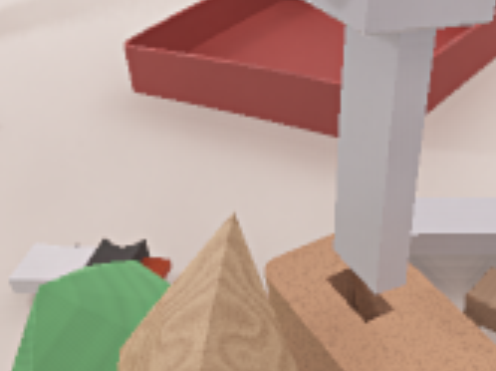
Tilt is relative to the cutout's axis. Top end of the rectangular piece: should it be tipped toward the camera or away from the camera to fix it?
toward
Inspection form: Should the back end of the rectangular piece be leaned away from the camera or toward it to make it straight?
The back end should be leaned 2° toward the camera.
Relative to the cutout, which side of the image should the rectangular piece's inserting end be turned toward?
Right
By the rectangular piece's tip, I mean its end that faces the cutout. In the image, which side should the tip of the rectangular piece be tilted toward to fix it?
Right
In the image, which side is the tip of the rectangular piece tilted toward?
Left
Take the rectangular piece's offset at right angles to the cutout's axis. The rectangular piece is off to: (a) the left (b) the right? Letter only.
b
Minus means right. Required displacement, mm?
2.7 mm
